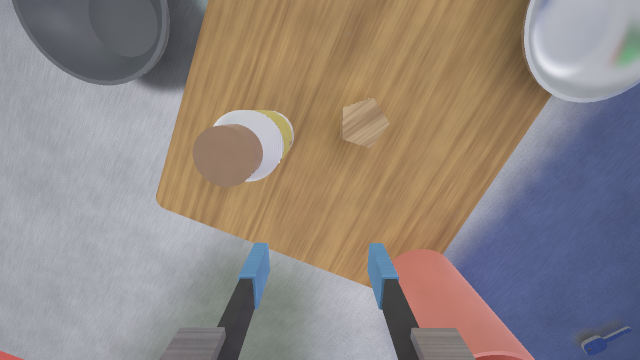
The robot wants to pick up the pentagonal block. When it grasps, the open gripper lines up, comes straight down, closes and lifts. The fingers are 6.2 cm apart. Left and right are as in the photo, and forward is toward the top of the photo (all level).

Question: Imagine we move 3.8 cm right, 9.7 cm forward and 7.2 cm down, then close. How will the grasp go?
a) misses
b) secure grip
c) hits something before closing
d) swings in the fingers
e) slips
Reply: b
